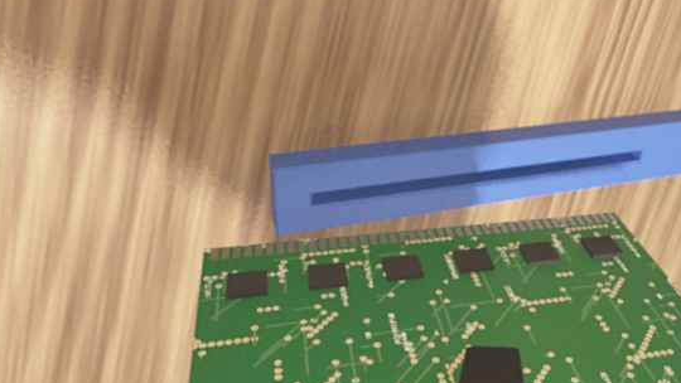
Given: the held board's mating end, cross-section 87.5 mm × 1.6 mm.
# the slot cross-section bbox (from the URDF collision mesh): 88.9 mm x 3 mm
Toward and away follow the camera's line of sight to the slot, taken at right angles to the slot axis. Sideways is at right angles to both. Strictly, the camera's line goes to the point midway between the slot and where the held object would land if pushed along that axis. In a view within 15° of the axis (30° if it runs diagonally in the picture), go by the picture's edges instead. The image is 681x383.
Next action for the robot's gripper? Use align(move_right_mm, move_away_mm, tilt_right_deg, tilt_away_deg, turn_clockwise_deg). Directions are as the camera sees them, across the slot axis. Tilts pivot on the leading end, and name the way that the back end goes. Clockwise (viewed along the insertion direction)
align(19.6, 13.8, 6, 1, -1)
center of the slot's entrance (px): (494, 176)
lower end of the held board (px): (427, 231)
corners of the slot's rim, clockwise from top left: (316, 194), (641, 151), (639, 161), (316, 206)
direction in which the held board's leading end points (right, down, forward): [-0.30, -0.40, 0.87]
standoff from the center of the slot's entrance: 19.9 mm
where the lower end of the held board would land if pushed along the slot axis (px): (401, 188)
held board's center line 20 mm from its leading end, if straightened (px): (460, 286)
